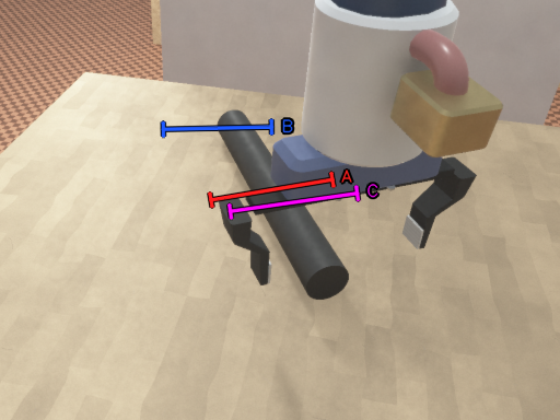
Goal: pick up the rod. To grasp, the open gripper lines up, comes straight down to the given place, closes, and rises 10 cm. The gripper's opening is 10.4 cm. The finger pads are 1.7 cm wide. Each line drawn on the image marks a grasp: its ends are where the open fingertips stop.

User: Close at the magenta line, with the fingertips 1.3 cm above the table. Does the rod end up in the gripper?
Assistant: Yes
